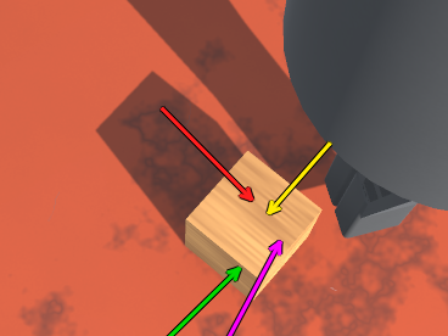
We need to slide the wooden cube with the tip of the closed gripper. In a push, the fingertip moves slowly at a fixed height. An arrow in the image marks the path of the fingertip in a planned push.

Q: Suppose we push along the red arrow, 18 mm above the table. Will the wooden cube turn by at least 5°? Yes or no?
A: Yes
